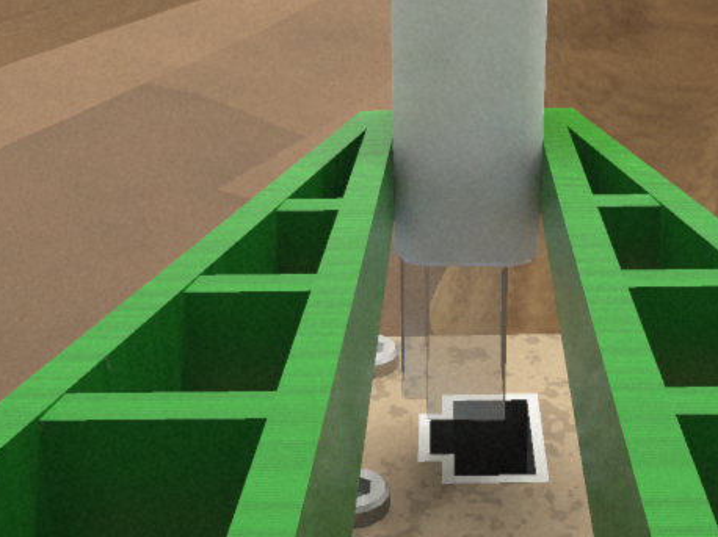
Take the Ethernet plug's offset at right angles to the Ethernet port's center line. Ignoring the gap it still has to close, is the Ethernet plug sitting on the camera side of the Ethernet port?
Yes
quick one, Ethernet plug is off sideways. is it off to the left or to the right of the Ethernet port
to the left
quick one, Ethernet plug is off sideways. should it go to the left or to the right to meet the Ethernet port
to the right
